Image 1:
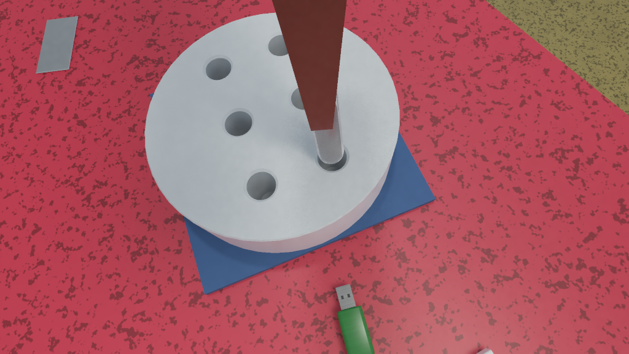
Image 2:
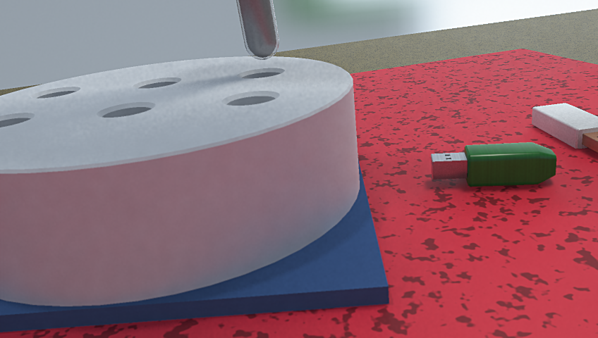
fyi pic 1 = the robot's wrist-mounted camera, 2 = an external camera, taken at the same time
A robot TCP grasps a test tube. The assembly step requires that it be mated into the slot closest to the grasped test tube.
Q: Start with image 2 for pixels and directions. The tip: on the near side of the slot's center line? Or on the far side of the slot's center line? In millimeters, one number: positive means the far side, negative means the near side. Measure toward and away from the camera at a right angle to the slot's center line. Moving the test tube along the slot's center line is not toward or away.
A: -1
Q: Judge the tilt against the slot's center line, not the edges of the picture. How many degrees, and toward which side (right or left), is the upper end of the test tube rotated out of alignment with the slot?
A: 3.5° to the left
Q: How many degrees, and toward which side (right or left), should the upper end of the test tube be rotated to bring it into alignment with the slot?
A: 3.5° to the right
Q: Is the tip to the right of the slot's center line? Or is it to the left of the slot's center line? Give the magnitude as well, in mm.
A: Right, 2 mm
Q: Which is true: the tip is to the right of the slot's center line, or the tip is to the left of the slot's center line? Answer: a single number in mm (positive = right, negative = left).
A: +2
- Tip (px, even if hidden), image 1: [331, 156]
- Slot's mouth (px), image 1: [331, 156]
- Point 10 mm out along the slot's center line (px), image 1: [331, 148]
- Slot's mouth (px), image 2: [260, 73]
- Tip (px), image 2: [264, 59]
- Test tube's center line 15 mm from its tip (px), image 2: [257, 17]
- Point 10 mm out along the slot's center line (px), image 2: [257, 46]
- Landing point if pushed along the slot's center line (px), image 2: [266, 72]
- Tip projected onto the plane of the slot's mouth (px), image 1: [332, 160]
